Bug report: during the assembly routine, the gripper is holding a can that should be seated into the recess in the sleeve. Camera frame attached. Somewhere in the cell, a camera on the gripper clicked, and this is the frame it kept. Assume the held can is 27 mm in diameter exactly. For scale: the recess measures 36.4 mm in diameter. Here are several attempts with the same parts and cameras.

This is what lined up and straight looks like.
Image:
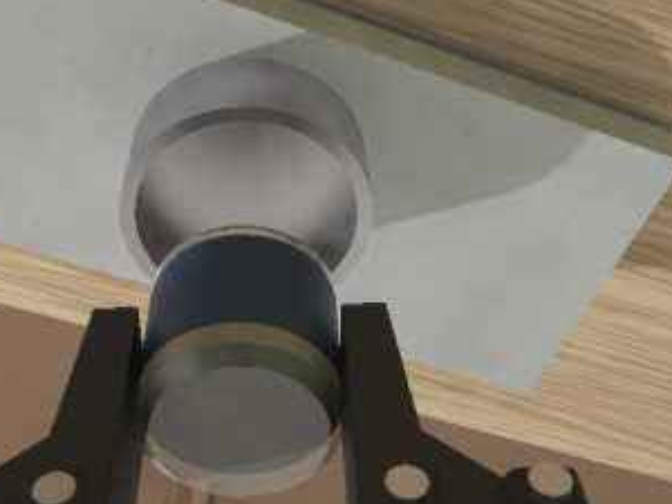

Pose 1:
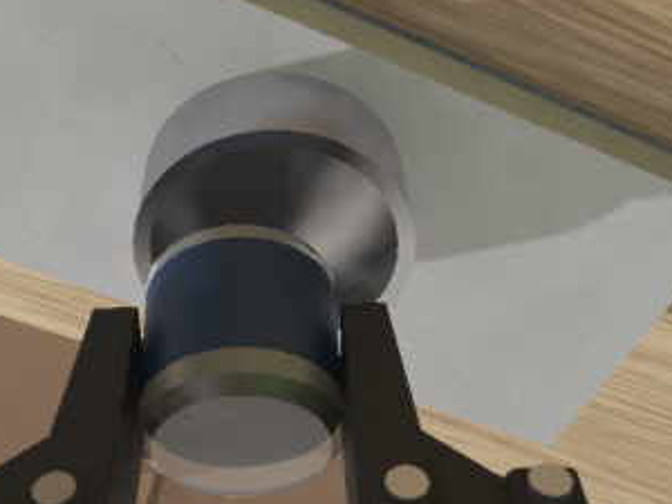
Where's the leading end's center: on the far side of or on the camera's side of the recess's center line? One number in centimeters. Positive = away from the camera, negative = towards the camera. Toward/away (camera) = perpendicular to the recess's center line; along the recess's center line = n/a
+0.35

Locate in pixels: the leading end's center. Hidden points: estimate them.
(240, 279)

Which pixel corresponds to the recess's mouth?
(274, 251)

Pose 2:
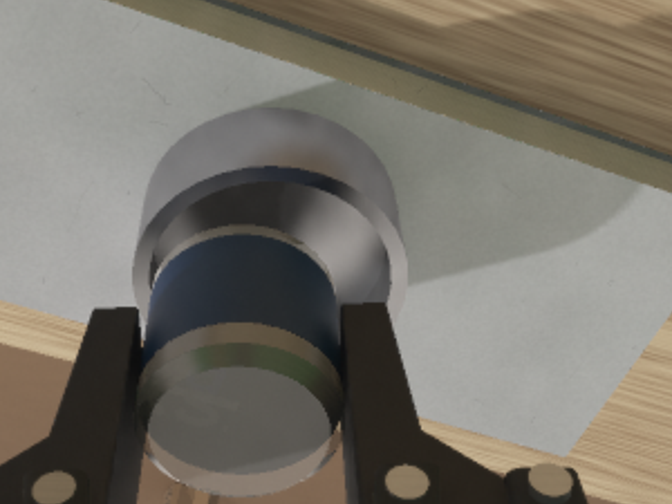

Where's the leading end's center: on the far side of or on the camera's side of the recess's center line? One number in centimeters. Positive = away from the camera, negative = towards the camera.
-0.02

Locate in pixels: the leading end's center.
(244, 291)

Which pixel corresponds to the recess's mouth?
(270, 283)

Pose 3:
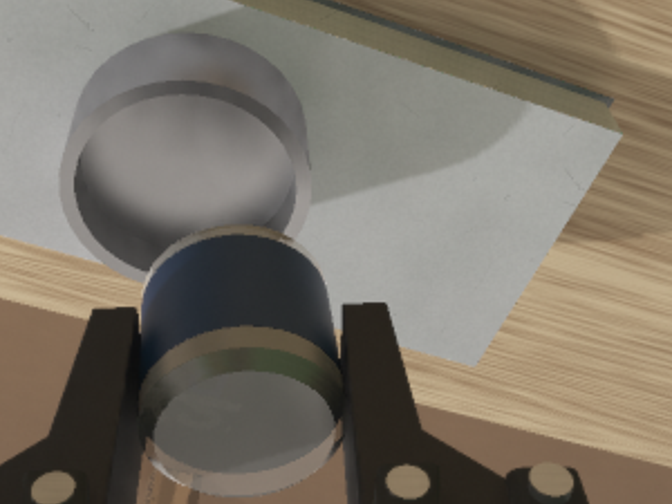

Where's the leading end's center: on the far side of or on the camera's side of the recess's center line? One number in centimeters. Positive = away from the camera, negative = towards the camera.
+0.17

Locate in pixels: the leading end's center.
(234, 289)

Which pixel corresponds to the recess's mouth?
(185, 191)

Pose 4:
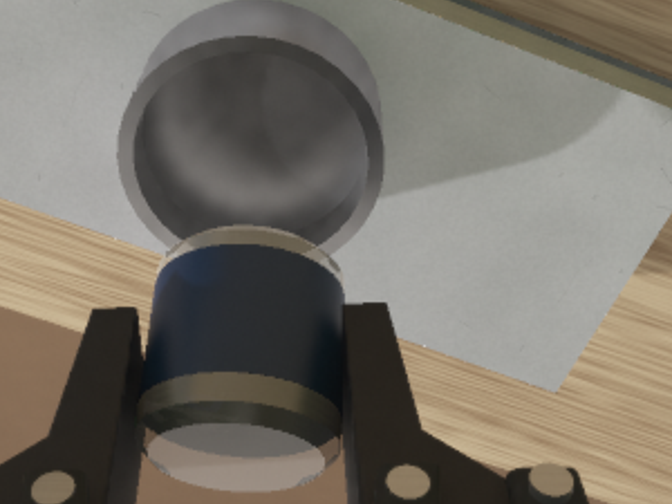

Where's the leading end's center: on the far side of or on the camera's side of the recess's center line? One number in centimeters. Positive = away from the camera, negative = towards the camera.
+0.88

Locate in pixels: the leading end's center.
(252, 269)

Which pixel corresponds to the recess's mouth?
(250, 162)

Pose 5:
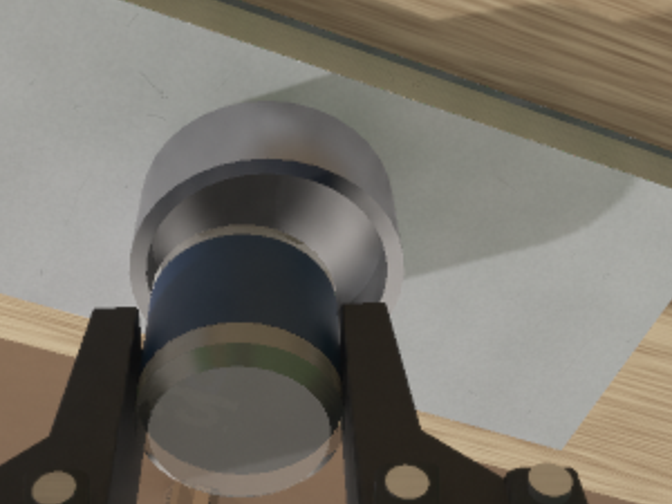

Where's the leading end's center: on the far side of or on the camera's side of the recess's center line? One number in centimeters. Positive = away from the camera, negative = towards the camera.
+0.03

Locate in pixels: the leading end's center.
(244, 291)

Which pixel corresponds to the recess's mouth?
(266, 275)

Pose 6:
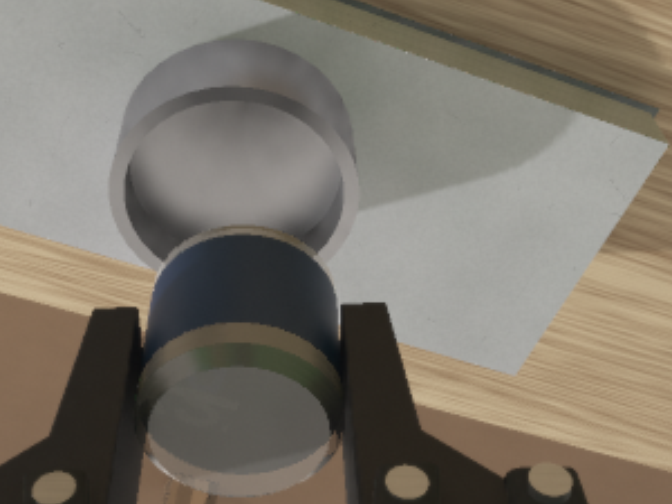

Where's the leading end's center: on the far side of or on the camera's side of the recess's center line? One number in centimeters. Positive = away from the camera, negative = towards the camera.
+0.15

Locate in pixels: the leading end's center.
(245, 291)

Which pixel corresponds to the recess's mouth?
(234, 197)

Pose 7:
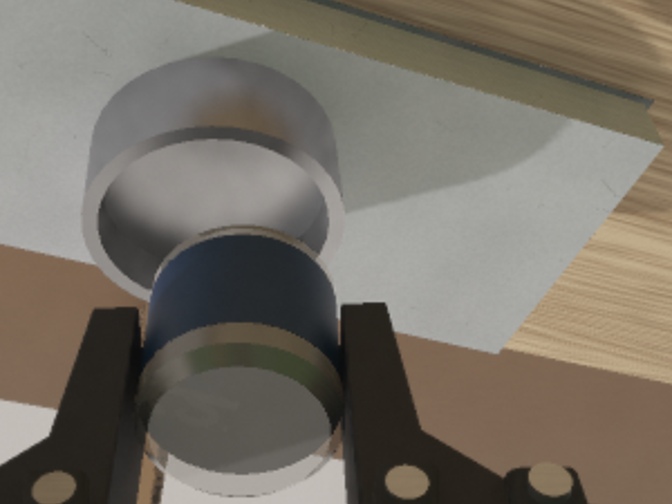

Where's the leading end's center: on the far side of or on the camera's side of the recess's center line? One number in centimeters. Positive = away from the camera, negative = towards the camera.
-0.02

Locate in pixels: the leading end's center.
(244, 291)

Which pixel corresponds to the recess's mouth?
(214, 227)
